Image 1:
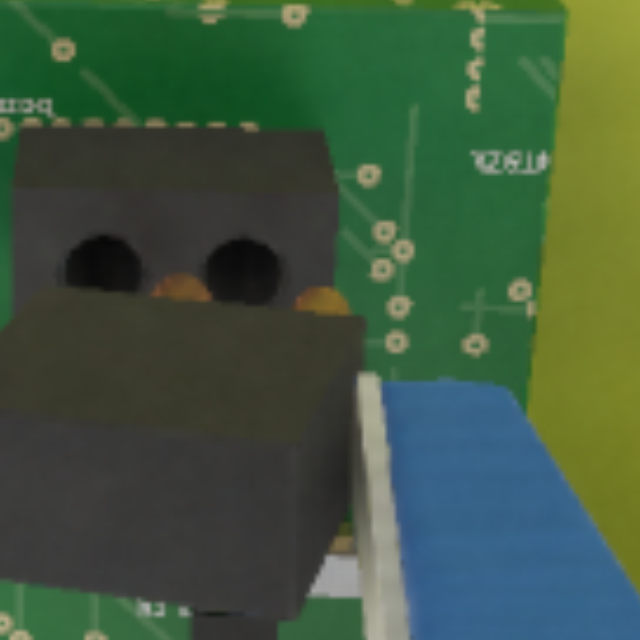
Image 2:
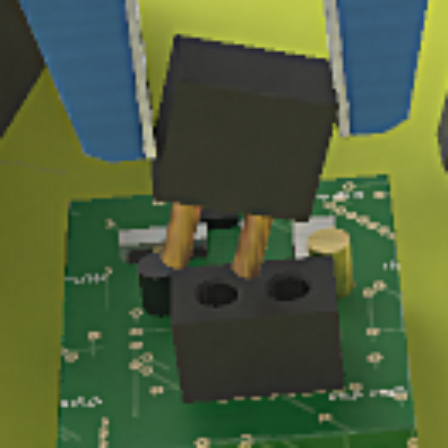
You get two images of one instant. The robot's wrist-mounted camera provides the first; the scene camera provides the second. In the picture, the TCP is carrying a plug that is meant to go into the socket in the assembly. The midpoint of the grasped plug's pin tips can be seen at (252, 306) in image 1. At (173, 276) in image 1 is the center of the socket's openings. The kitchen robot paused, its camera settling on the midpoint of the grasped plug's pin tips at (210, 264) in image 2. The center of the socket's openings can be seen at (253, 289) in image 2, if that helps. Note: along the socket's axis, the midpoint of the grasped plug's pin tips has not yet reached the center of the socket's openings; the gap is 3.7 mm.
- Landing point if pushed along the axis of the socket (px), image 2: (214, 291)
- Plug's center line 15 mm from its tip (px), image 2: (237, 151)
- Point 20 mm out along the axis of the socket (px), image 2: (234, 135)
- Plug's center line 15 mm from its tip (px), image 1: (176, 418)

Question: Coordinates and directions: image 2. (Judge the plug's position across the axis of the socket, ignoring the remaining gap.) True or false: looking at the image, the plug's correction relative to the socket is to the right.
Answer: True
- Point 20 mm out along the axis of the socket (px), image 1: (180, 436)

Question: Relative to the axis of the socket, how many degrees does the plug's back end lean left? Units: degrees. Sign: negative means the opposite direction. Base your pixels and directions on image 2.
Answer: -17

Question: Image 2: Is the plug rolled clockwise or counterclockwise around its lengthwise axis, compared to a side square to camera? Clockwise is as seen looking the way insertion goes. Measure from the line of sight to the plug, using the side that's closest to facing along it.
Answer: Counterclockwise
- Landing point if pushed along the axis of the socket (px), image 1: (249, 280)

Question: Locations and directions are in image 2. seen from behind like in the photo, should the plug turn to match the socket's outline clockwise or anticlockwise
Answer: clockwise

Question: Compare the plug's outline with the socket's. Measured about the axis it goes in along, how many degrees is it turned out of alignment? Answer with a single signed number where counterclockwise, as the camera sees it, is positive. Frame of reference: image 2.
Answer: +3 degrees
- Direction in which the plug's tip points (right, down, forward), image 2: [-0.26, 0.71, 0.66]

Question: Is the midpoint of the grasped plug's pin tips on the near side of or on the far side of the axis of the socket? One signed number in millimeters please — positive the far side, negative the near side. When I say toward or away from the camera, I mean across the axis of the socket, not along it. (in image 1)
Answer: +0.6

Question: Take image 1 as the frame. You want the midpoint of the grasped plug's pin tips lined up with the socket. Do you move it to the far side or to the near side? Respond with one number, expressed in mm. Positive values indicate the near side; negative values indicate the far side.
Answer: +0.6
